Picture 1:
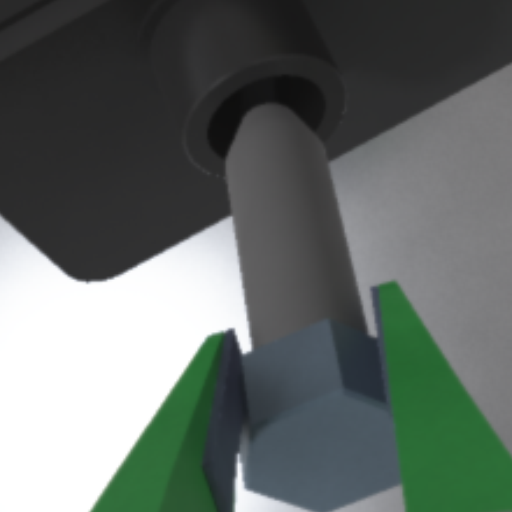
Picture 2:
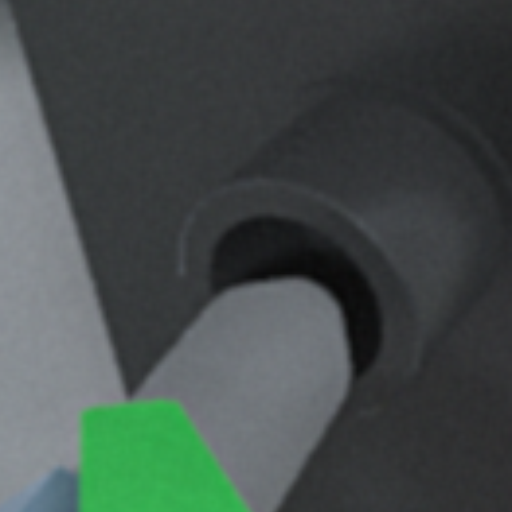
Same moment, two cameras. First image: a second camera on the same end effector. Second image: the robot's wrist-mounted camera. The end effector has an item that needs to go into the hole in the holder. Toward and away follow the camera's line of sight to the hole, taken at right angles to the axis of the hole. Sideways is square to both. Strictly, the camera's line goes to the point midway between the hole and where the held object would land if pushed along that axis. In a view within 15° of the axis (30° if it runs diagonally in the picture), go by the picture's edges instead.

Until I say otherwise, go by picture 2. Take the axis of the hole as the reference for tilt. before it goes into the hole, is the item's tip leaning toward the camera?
no
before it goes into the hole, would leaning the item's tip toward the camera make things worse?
no
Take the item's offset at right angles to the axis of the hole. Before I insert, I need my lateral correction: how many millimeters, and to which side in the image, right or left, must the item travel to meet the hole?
1 mm, left
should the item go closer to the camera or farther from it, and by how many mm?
farther from the camera, 1 mm
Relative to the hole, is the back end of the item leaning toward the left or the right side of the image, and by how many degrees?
Toward the right side, 3.9 degrees
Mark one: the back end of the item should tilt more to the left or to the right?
left
